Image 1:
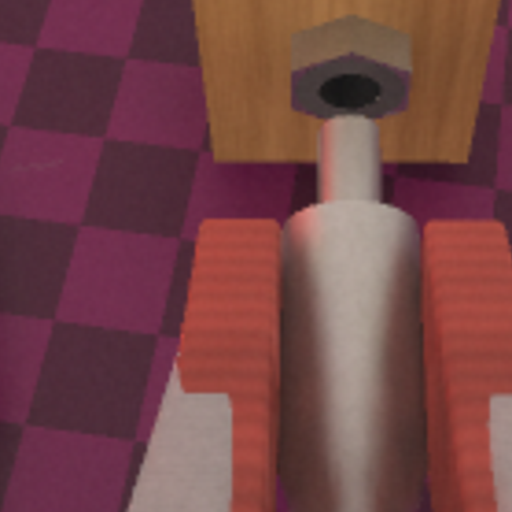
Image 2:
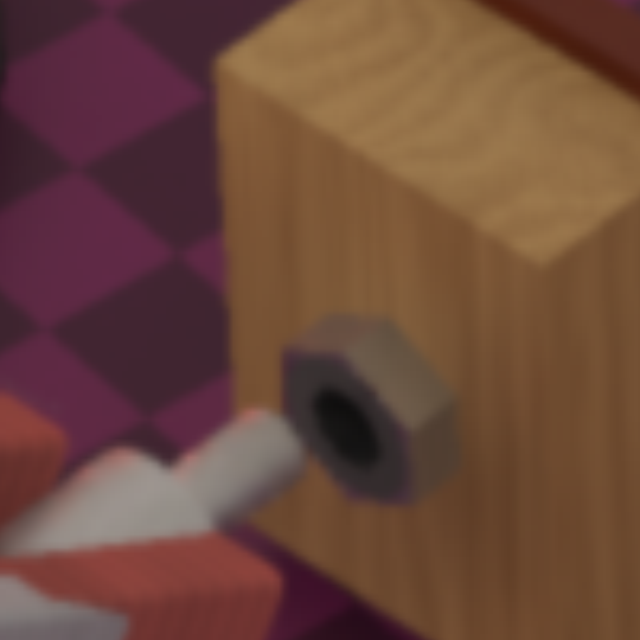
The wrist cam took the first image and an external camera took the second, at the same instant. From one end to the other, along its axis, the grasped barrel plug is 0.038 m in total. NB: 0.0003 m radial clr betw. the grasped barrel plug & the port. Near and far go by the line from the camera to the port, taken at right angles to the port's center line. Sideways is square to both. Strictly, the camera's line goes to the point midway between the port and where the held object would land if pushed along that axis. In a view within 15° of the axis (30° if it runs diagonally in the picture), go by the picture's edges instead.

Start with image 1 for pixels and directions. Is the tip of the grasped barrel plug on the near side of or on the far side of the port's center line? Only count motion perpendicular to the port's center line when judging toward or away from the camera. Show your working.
Image 1: leading end at (349, 124), port at (350, 91)
Image 2: leading end at (283, 438), port at (346, 427)
Let g be the gap along the axis, d the offset away from image 1's camera, and s the offset to the right in image 1
s ≈ -0.1 mm
In image 1 it looks 3.0 mm out along the axis: 0.84 g + 0.55 d = 3.0
In image 2 it looks -1.8 mm across the axis (down is positive): 0.62 d + 0.79 s = -1.8
Solving: g = 5.4 mm, d = -2.8 mm
=> near side
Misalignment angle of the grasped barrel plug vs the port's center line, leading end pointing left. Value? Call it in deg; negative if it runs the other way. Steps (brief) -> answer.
Leading end at (349, 124)
30 mm back along its center line: (352, 452)
If it were straight, that would be at (352, 452)
The difference has a component of 0.0 px left
At about 12.78 px/mm, that's 0.0 / 12.78 = 0.0 mm
Its tail end leans asin(0.0 / 30) = 0° that way
=> 0
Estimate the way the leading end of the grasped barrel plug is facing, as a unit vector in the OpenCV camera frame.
[0.01, -0.84, 0.55]
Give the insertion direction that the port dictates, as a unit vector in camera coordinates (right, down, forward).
[0.01, -0.84, 0.55]
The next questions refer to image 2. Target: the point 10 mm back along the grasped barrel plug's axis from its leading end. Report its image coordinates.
(171, 522)
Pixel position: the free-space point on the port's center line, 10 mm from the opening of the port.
(235, 510)
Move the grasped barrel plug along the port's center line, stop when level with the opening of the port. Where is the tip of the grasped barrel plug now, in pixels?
(342, 394)
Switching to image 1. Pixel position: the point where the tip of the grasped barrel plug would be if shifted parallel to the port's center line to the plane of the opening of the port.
(349, 75)
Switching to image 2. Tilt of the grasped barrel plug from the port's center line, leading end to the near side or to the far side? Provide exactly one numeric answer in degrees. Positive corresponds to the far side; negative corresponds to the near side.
0
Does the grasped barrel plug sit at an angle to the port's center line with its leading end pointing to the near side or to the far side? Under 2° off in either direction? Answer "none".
none
